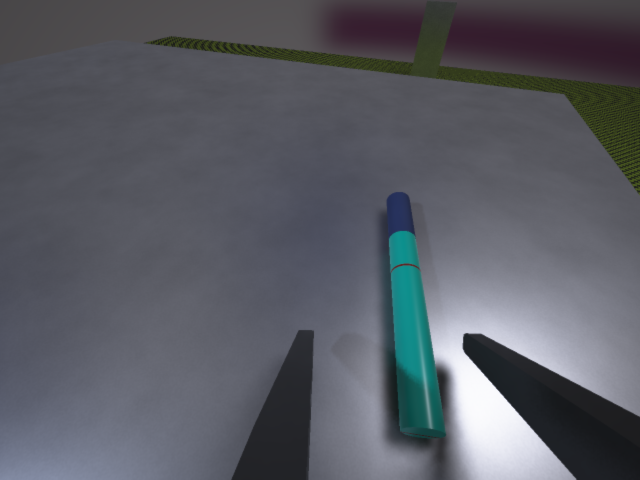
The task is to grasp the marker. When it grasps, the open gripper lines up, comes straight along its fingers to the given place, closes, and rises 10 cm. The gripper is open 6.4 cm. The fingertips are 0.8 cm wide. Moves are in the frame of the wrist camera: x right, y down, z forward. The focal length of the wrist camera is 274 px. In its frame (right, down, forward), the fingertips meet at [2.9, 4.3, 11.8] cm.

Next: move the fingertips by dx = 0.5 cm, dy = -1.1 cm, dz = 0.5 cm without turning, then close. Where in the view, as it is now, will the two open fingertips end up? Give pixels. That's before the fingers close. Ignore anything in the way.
[324, 310] and [468, 313]

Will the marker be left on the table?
Yes
